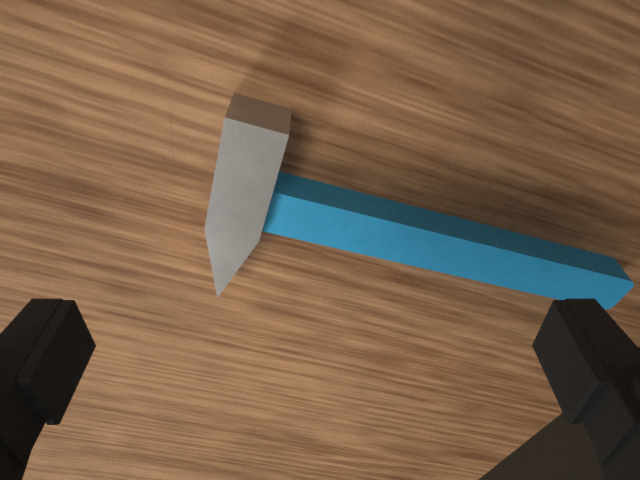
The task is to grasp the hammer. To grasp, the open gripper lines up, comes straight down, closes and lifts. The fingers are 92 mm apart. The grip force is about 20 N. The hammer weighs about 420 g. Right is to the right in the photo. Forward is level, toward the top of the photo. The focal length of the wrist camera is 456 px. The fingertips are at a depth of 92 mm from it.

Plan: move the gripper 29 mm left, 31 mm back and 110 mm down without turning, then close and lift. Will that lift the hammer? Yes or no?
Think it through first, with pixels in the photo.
Open fingertips: (142, 174) and (354, 174)
Their height above the table: 15 mm
Way in: clear.
The fingers overlap it by 10 mm from their tips.
Width at the pads: 29 mm
Once gripped, the pads press on it about 15° from head-on.
Weight: about 420 g
Center of mass: (269, 198), 16 mm horizontally from the middle of where it's gripped
The pads can hold that.
Answer: Yes
